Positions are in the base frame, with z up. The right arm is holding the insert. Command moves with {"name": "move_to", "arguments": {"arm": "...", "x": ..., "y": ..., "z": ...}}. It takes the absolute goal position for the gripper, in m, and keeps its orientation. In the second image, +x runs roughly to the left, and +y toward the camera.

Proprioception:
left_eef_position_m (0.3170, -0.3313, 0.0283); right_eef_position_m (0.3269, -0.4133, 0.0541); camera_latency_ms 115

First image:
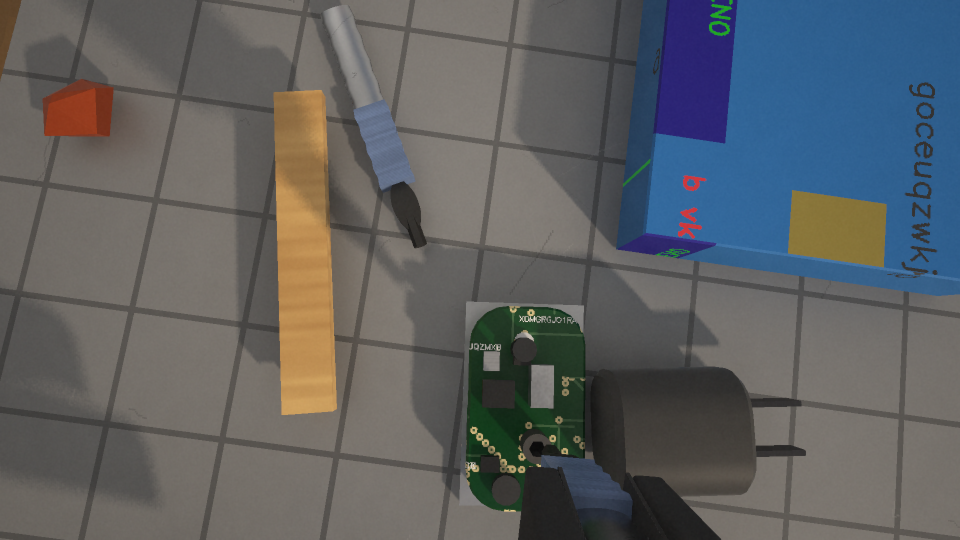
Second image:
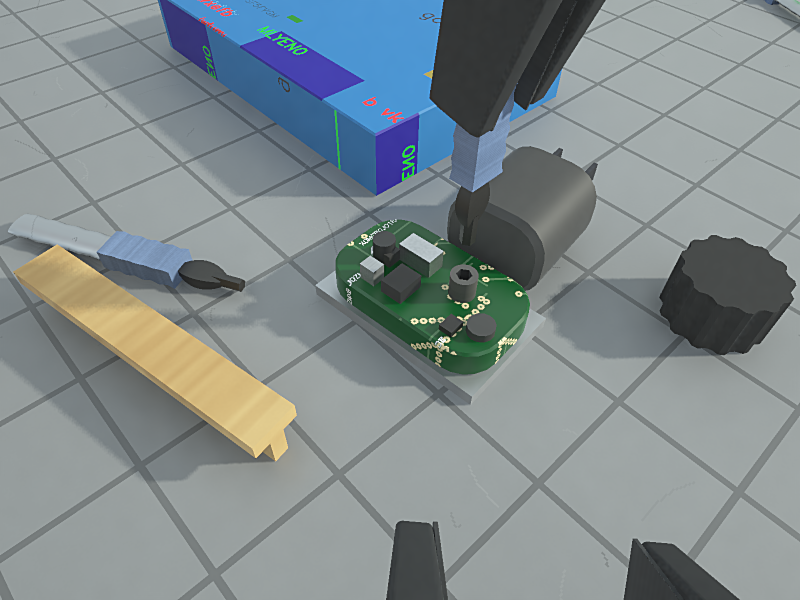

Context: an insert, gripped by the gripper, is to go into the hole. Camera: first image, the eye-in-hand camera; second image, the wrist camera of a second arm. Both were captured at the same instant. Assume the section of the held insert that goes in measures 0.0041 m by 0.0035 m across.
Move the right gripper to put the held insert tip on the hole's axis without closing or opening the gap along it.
{"name": "move_to", "arguments": {"arm": "right", "x": 0.3266, "y": -0.4112, "z": 0.0541}}
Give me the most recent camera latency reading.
115 ms
